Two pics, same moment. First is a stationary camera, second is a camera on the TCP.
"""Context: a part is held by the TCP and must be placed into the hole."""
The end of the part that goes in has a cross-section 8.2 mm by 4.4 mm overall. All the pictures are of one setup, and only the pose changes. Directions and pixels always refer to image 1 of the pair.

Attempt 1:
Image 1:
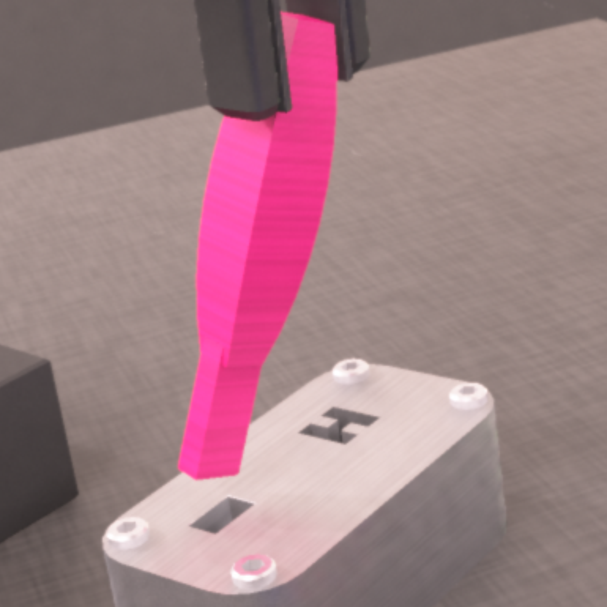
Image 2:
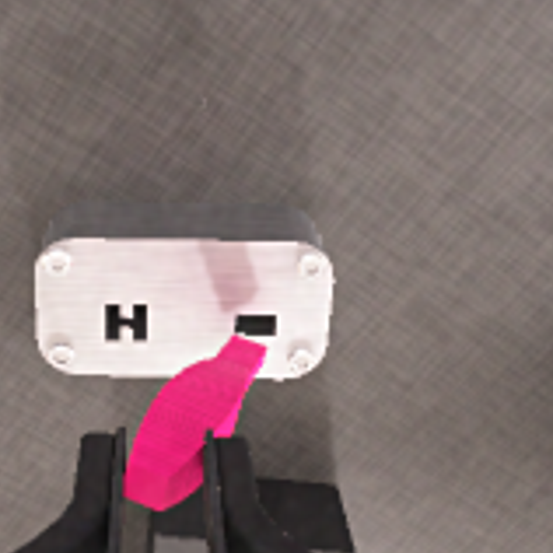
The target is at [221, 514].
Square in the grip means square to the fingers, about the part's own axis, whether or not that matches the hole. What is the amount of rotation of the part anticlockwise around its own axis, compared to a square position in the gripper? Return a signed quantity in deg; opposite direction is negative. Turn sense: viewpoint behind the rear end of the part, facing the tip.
-13
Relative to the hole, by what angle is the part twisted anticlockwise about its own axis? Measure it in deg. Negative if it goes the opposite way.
-11

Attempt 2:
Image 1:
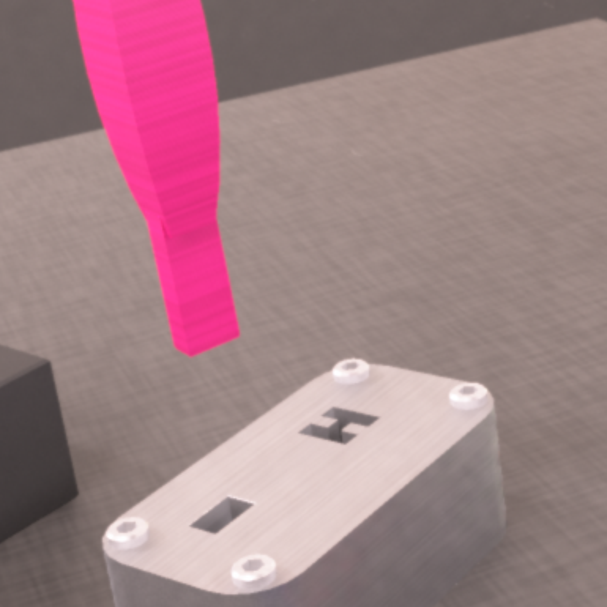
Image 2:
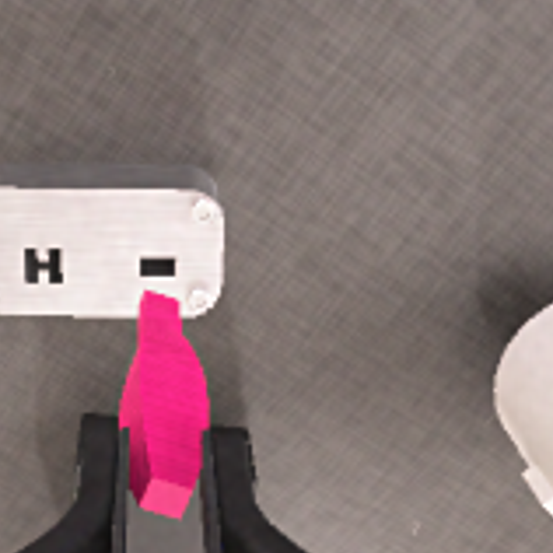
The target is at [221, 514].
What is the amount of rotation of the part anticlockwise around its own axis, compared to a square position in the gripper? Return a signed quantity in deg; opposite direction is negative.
-19
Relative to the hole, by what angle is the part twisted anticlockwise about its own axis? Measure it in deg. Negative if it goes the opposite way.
-19

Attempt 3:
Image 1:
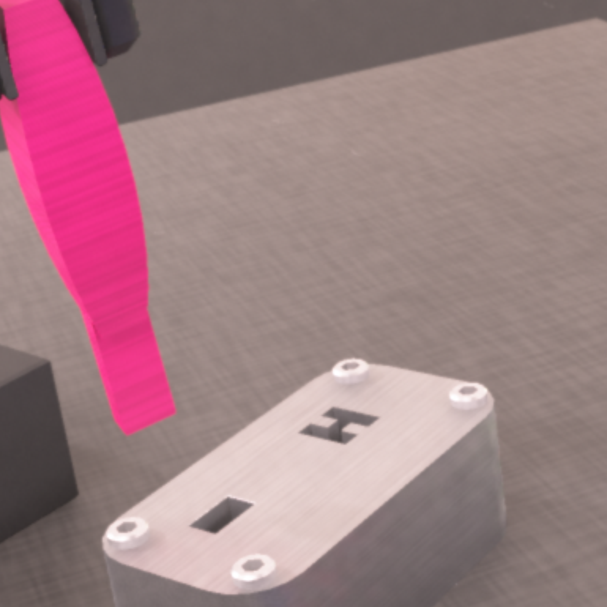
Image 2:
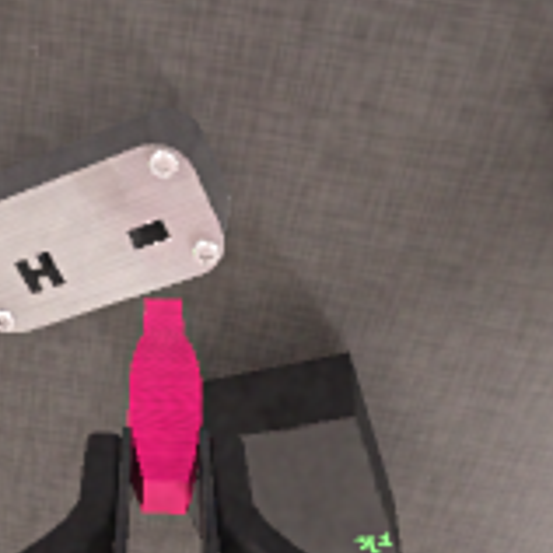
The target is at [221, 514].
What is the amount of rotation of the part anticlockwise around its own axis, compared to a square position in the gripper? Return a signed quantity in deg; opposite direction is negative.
-2
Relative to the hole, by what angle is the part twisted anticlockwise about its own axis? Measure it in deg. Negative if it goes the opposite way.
-27

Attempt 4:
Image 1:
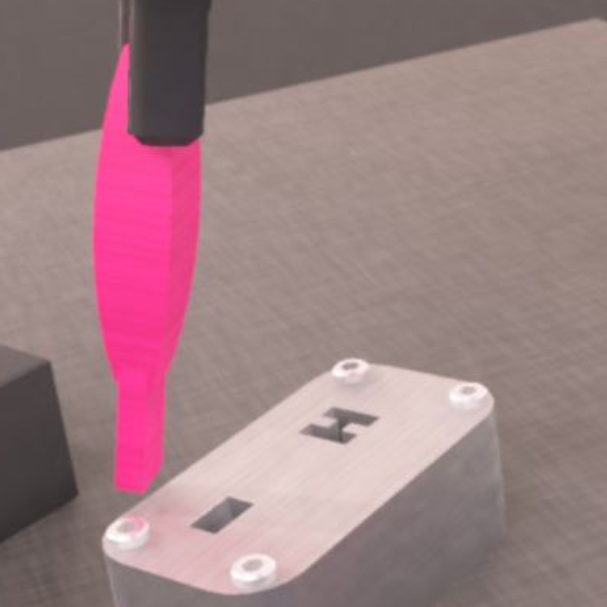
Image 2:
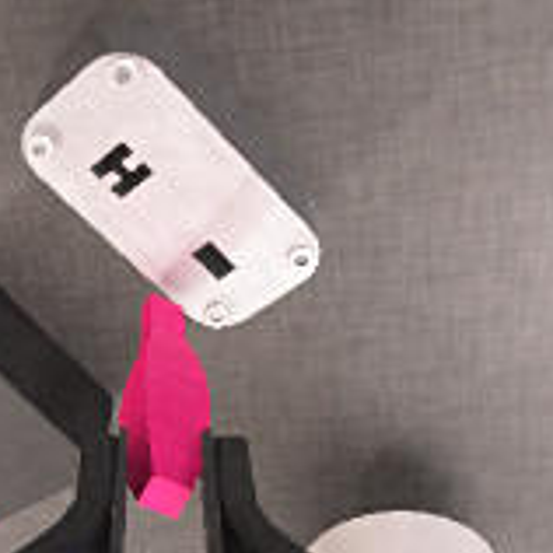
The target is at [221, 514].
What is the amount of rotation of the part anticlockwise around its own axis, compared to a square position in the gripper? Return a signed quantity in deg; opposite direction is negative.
-25
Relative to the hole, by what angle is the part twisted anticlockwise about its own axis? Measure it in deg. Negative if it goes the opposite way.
22

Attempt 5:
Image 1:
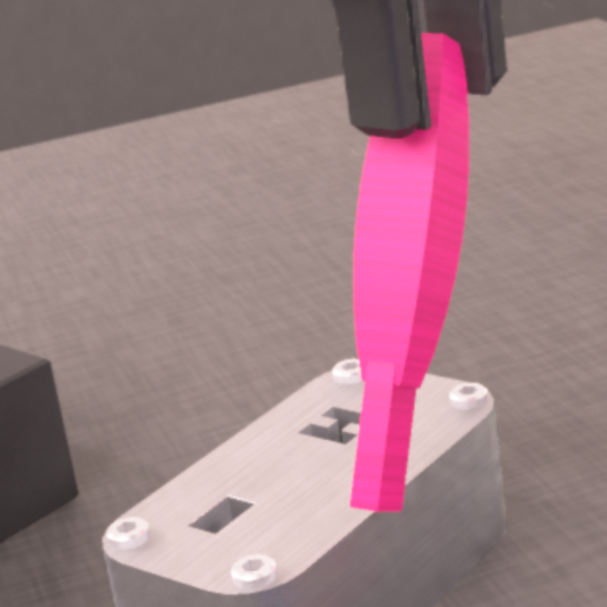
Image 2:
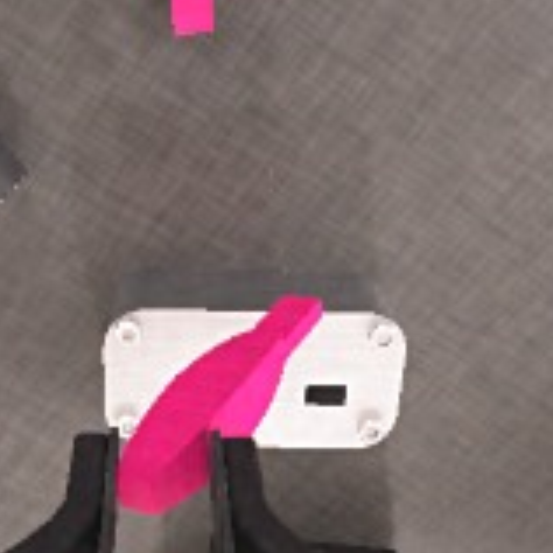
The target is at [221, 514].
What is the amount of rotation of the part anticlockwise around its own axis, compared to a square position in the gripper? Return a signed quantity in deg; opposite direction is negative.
11
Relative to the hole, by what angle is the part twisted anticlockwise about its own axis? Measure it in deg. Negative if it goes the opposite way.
9
